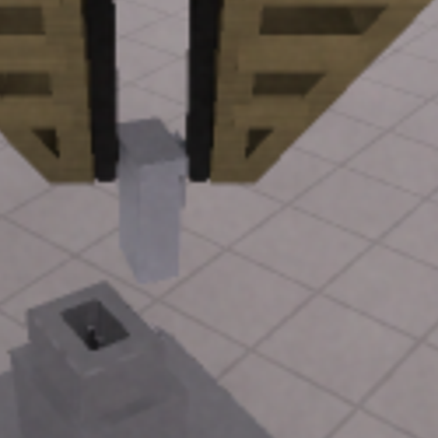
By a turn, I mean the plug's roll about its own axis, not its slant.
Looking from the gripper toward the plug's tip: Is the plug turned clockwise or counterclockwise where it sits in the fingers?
counterclockwise
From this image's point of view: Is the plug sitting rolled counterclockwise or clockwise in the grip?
counterclockwise
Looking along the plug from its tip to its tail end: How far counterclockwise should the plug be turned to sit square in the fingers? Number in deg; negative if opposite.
18
